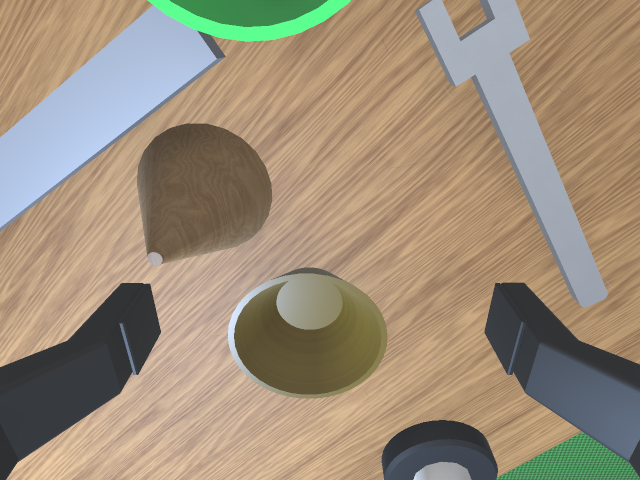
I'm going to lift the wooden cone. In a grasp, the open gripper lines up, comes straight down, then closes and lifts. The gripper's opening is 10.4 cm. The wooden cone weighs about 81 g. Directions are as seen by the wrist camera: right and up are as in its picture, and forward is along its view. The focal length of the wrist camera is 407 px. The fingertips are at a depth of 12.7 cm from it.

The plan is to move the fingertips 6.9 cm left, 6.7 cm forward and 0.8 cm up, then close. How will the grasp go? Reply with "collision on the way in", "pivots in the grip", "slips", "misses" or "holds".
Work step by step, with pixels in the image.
Open fingertips: [67, 268] and [285, 268]
Their height above the table: 5.6 cm
Way in: clear.
The fingers overlap it by 0.9 cm from their tips.
They meet a corner or a slope.
That's too steep for friction to hold.
Answer: slips
